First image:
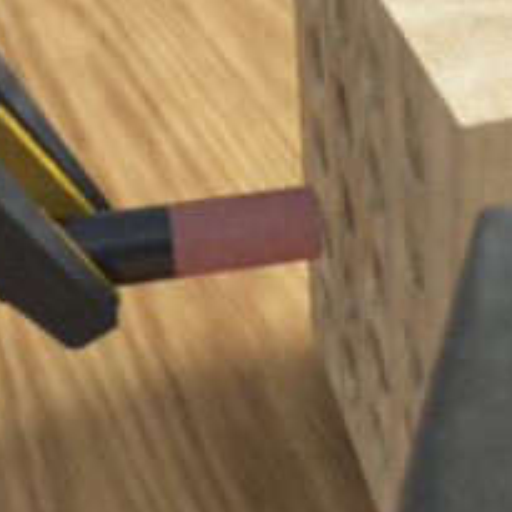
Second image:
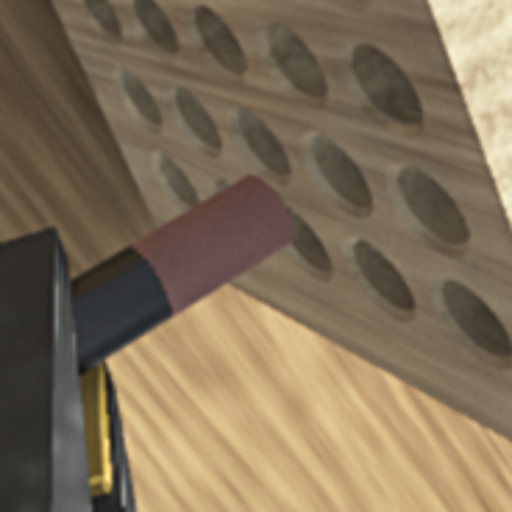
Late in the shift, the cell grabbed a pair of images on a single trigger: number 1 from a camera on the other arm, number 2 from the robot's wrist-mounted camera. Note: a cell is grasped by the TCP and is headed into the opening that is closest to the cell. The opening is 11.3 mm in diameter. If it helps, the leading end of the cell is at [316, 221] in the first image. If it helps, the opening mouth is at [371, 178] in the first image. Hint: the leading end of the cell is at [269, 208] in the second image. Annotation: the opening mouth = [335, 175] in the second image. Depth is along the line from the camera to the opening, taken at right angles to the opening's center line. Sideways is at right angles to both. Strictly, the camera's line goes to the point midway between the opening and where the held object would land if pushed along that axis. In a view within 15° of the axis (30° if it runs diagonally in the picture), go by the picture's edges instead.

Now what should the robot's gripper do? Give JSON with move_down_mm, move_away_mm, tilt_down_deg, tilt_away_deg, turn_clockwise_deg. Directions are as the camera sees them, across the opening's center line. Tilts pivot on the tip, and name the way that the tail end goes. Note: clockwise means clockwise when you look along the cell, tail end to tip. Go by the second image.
{"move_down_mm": 1.6, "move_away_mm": -4.6, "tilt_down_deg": 5, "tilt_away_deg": 3, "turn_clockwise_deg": 0}
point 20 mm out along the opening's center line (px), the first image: [231, 203]
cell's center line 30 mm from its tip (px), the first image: [99, 250]
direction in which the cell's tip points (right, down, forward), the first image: [0.98, -0.11, 0.18]
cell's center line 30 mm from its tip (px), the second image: [81, 323]
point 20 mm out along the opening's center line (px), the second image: [220, 261]
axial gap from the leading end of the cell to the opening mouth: 8.5 mm
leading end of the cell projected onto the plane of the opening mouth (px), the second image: [316, 173]
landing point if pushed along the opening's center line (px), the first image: [374, 210]
